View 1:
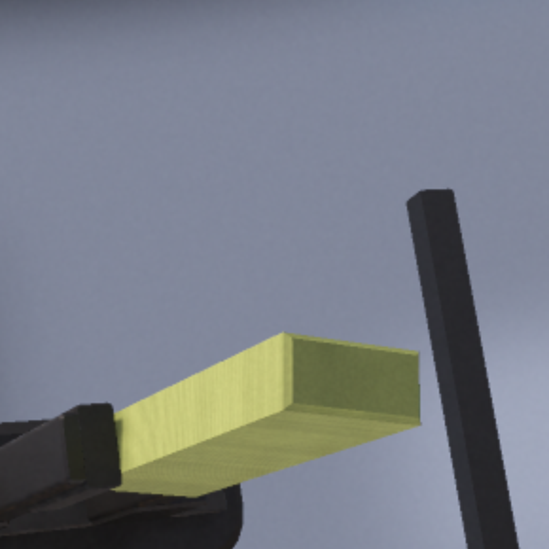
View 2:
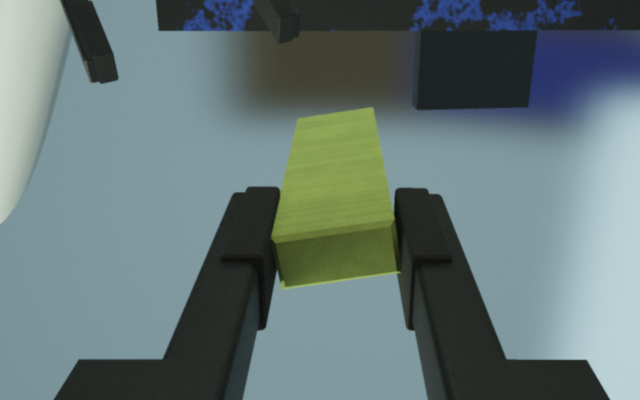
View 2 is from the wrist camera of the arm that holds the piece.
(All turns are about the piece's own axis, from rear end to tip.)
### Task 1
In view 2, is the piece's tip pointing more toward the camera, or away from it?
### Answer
away
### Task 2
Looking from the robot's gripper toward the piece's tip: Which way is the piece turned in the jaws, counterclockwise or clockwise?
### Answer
counterclockwise
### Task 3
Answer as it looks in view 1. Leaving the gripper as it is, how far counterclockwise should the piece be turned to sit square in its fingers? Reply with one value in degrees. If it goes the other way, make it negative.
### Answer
+9.6
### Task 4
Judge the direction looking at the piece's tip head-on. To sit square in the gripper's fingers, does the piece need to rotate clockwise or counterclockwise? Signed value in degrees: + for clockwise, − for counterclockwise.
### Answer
-9.6
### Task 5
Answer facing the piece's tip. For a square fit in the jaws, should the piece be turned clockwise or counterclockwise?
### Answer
counterclockwise
